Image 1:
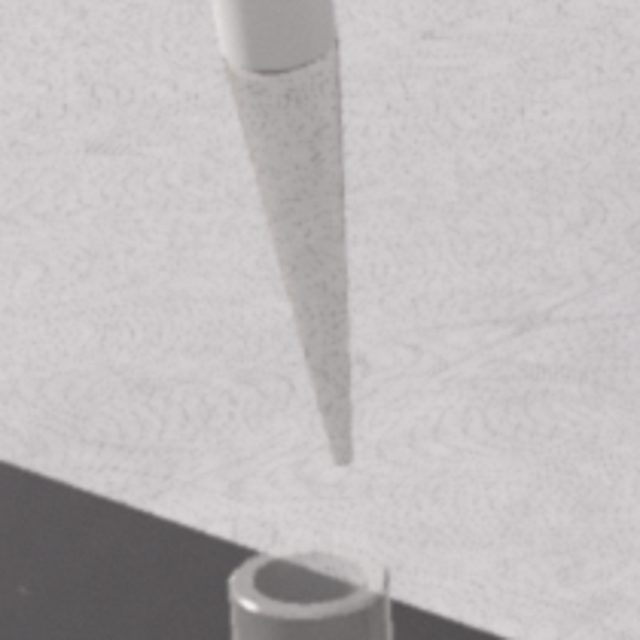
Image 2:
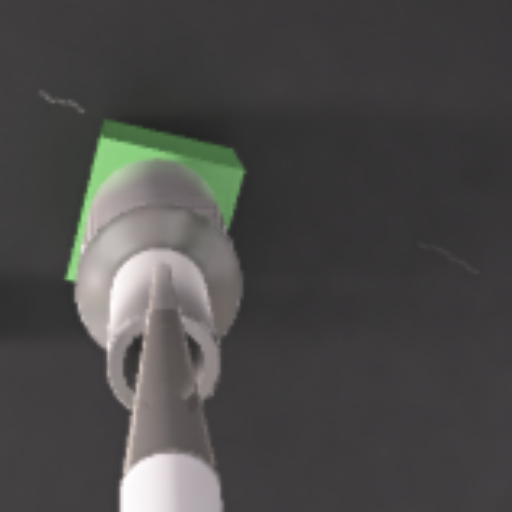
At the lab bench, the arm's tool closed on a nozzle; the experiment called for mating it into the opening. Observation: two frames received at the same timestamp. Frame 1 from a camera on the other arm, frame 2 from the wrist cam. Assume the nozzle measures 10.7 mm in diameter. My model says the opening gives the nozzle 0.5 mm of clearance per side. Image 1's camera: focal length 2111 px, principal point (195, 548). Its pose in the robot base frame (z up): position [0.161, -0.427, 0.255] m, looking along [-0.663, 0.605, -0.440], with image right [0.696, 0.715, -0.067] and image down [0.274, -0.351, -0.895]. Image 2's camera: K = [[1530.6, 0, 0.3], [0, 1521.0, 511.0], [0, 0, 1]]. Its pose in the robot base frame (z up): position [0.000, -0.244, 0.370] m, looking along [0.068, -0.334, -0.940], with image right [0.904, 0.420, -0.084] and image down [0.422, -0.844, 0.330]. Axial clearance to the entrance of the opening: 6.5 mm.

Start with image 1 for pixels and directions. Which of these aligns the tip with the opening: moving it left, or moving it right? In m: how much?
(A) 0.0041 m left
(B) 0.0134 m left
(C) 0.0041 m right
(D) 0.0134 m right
A

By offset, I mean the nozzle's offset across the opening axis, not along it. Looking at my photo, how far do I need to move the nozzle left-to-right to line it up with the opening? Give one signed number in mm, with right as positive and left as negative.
-4.1 mm
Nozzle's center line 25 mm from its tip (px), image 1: (314, 271)
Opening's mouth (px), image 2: (163, 365)

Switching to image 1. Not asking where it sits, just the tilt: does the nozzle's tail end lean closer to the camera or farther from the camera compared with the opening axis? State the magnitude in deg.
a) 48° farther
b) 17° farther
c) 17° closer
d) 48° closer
c

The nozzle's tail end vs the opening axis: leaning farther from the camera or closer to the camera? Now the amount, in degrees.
17° closer
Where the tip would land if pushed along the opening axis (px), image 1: (345, 514)
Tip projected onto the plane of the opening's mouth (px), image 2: (161, 260)
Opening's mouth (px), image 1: (309, 577)
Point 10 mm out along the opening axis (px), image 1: (304, 488)
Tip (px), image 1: (343, 460)
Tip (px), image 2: (162, 268)
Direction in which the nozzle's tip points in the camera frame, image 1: [0.16, 0.72, 0.68]
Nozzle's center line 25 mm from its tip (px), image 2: (165, 366)

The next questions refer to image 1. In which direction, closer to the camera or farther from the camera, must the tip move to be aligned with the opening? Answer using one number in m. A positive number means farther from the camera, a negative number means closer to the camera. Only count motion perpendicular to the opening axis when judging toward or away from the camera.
-0.0145

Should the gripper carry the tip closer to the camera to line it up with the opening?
Yes
